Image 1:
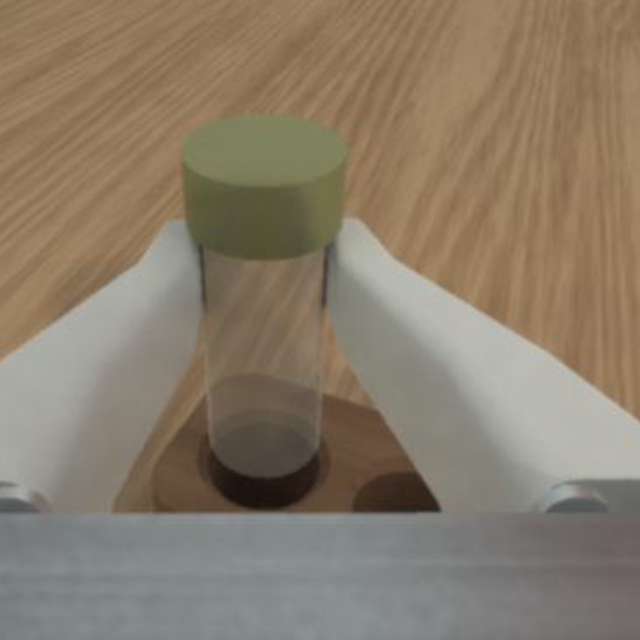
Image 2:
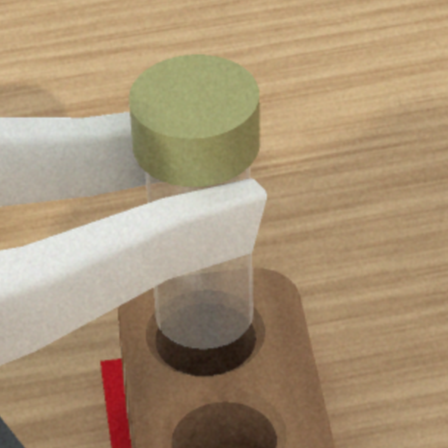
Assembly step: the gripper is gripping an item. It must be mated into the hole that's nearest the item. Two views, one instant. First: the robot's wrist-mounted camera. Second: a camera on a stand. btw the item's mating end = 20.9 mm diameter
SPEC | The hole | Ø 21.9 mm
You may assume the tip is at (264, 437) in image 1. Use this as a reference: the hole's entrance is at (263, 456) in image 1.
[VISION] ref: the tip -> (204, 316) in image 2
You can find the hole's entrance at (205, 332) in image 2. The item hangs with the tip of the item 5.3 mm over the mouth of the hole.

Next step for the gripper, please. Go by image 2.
It's lined up and straight, so slide it straight in.
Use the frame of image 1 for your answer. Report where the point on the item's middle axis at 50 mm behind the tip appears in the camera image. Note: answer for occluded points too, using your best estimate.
(263, 210)
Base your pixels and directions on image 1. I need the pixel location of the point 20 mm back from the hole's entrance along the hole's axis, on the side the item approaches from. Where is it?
(263, 378)
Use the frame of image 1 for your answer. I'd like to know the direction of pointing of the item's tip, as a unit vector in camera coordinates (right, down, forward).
[0.03, 0.86, 0.52]
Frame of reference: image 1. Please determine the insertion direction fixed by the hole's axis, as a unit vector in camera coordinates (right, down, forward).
[0.03, 0.86, 0.52]
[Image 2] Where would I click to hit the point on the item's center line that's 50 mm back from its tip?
(196, 139)
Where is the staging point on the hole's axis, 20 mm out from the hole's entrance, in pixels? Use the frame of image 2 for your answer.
(202, 266)
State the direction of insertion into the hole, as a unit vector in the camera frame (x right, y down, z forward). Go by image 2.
[0.07, 0.67, 0.74]
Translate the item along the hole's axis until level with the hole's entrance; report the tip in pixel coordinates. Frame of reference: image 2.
(205, 333)
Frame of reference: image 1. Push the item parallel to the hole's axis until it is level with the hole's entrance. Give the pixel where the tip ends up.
(264, 457)
